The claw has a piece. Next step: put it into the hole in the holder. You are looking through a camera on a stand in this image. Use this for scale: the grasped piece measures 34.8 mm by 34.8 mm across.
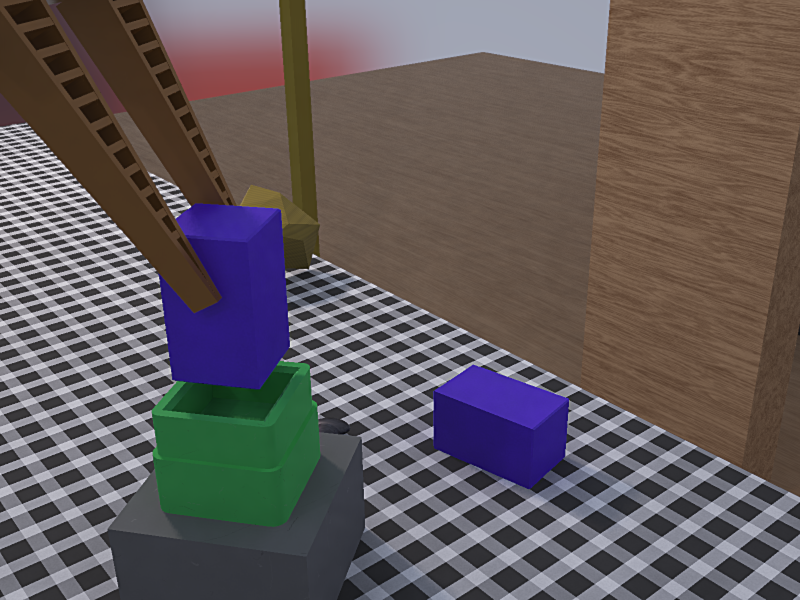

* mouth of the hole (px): (233, 387)
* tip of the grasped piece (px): (233, 364)
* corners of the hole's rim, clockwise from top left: (208, 361), (294, 369), (262, 417), (169, 407)
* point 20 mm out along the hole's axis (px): (229, 342)
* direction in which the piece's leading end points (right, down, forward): [0.01, 0.91, 0.41]
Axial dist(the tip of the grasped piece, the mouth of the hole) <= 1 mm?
no
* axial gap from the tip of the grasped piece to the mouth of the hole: 7.9 mm
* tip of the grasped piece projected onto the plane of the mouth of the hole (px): (235, 381)
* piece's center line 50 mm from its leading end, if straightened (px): (220, 245)
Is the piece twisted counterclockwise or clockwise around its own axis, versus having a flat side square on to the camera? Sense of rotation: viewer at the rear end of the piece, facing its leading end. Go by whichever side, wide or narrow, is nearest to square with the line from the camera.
clockwise
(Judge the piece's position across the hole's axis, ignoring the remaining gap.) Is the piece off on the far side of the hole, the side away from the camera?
Yes
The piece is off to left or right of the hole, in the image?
Right
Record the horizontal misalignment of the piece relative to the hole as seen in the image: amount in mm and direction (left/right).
0.7 mm right
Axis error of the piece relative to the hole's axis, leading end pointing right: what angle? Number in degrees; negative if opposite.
-0.5
